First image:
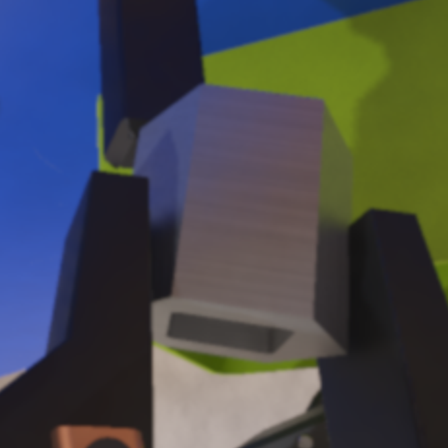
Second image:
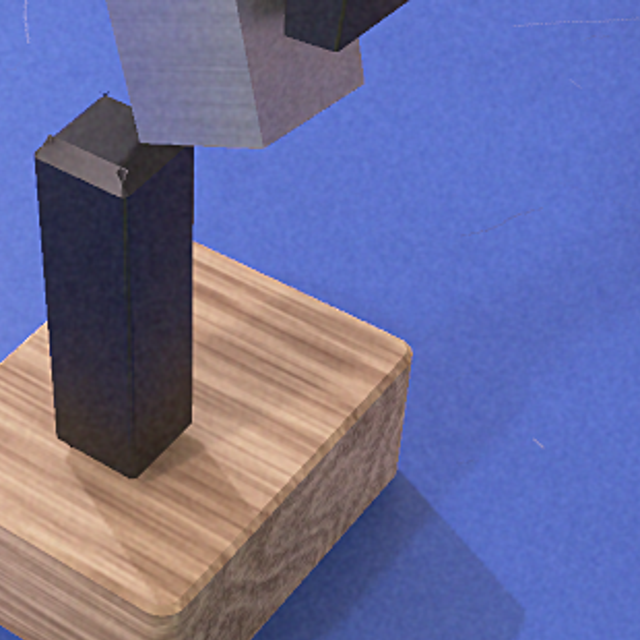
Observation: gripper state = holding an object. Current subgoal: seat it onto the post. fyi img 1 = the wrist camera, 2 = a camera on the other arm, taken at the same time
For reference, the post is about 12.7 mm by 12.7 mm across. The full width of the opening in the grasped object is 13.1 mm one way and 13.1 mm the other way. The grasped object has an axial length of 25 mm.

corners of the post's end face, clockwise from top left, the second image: (43, 138), (104, 88), (183, 122), (122, 174)
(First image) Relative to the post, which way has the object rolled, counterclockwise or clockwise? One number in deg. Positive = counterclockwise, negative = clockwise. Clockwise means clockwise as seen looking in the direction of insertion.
15
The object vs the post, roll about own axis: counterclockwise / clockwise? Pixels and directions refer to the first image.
counterclockwise
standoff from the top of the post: 2.8 mm
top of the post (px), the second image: (113, 130)
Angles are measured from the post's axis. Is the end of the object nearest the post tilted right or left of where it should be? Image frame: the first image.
right
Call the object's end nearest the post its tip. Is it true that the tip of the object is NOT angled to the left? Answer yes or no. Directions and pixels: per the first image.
yes
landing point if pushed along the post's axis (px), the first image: (243, 122)
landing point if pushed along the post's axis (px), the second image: (240, 104)
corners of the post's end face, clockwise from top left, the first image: (129, 135), (203, 142), (178, 175), (111, 170)
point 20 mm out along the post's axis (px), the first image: (165, 293)
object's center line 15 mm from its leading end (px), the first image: (234, 250)
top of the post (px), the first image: (155, 156)
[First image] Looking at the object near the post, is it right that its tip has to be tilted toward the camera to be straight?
Yes
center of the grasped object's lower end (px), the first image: (245, 141)
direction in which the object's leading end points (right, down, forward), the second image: [0.24, 0.69, 0.68]
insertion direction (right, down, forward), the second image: [0.06, 0.64, 0.76]
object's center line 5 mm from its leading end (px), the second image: (233, 40)
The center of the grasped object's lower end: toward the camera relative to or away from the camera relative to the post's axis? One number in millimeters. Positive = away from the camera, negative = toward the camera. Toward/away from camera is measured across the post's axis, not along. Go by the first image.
-7.0
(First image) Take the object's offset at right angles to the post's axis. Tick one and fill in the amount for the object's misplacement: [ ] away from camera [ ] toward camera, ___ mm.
Toward camera, 7.0 mm
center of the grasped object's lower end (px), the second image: (241, 82)
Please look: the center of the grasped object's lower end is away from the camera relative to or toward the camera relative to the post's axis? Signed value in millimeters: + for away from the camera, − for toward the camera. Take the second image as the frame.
4.0
